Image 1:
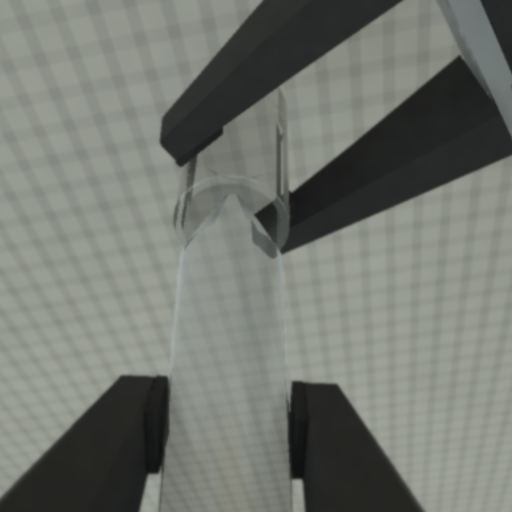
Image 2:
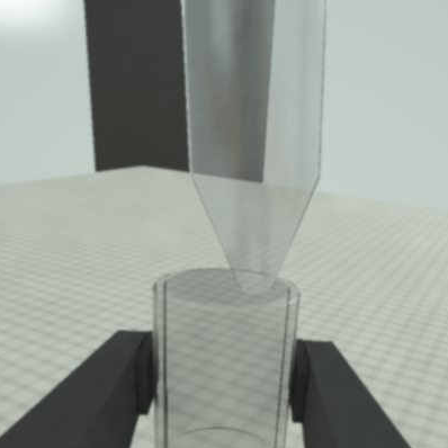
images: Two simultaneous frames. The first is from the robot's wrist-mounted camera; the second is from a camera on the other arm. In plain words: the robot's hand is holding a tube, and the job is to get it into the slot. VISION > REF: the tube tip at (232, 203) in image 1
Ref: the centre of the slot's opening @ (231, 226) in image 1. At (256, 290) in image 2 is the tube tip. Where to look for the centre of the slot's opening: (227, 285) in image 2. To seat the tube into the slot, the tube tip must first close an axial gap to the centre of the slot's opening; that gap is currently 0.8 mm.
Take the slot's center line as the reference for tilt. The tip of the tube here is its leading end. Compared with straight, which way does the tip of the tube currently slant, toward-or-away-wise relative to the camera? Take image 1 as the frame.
Toward the camera

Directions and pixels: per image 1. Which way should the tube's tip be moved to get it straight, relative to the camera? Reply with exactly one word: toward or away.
away

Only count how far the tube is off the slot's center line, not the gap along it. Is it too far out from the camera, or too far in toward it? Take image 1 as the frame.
Too far in toward the camera, 7.3 mm.

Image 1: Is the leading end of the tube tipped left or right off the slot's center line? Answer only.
Left

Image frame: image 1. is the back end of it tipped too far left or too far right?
right
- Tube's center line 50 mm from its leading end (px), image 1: (228, 382)
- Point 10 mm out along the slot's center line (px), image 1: (229, 254)
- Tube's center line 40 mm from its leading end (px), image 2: (255, 39)
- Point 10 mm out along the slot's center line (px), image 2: (229, 233)
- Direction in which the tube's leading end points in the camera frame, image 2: [0.01, 0.93, 0.36]
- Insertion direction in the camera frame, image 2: [-0.06, 0.93, 0.37]
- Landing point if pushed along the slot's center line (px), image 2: (255, 294)
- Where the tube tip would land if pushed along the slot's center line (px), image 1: (232, 201)

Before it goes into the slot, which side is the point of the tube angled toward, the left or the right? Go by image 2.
It's angled toward the right.

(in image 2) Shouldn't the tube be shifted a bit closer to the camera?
No

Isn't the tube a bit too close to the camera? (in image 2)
Yes
